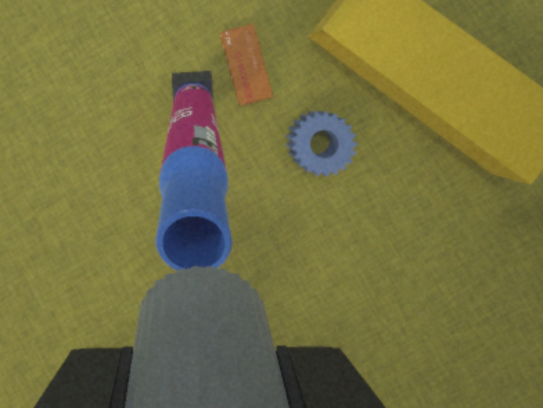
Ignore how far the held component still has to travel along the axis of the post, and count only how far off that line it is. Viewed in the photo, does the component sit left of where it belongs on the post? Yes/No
No
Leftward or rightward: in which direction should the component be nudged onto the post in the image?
Leftward
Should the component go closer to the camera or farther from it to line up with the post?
Closer
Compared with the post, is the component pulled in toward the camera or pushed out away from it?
Pushed out
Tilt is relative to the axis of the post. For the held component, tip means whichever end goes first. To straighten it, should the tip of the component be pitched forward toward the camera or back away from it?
The tip should be pitched back away from the camera.
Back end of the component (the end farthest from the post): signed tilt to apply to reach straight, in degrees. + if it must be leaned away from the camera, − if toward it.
-2°
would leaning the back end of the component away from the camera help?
no
